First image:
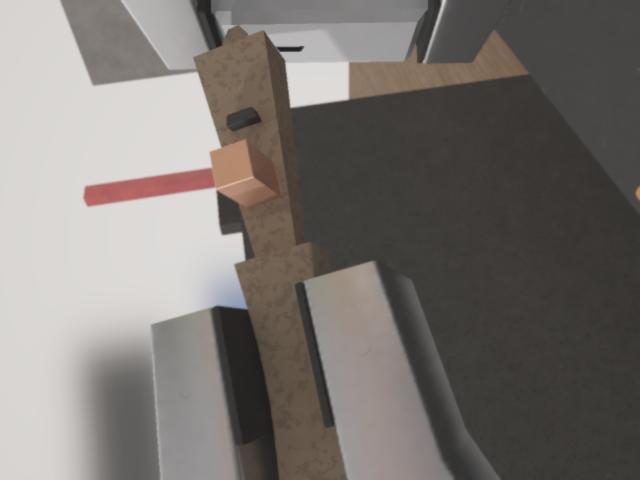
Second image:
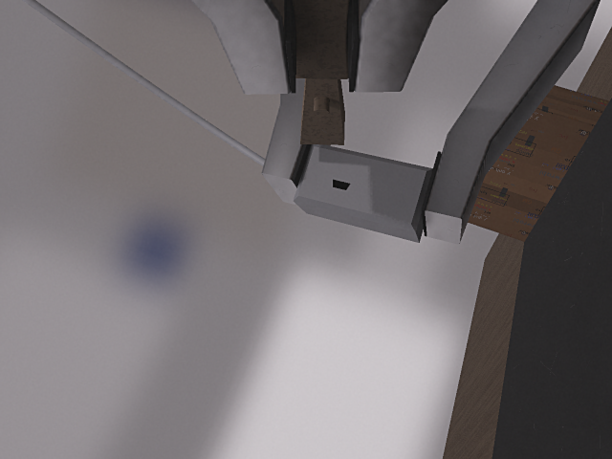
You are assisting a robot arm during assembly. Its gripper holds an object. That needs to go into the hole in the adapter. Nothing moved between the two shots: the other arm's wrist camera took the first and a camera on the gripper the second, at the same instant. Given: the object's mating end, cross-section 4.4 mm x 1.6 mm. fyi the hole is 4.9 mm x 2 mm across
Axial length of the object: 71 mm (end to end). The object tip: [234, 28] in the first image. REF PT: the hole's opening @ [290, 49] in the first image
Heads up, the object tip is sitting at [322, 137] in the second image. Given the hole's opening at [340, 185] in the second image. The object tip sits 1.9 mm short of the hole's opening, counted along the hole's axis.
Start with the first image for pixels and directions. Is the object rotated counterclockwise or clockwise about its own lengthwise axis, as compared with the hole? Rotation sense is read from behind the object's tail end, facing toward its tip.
counterclockwise

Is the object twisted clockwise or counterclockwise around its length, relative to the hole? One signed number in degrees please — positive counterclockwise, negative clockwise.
16

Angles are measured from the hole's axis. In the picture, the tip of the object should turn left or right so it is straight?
right

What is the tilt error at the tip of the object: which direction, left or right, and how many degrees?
Left, 11°

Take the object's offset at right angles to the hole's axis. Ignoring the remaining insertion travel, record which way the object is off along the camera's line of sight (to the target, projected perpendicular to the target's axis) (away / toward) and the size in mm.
Toward, 10.6 mm

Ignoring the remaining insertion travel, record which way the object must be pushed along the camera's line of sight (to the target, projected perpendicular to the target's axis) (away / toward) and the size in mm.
Away, 10.6 mm

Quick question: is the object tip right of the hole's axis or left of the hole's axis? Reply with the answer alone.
left

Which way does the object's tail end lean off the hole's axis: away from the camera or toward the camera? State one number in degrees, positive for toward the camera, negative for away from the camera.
8

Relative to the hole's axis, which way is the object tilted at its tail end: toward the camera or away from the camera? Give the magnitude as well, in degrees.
toward, 8°

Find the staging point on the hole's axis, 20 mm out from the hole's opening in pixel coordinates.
[291, 159]

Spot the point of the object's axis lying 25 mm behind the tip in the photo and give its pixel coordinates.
[265, 175]

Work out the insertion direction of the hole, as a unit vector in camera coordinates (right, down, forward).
[-0.02, -0.99, 0.13]

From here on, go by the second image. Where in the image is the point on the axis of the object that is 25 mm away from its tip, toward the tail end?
[322, 90]

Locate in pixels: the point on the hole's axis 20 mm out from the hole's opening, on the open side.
[323, 160]

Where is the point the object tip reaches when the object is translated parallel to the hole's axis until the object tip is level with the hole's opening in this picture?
[324, 139]

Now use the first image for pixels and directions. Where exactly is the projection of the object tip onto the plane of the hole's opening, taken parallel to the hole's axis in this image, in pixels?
[234, 17]

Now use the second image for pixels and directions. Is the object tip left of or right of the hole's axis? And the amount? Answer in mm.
left, 4.3 mm

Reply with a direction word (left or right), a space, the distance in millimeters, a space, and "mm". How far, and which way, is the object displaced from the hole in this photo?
left 4.3 mm
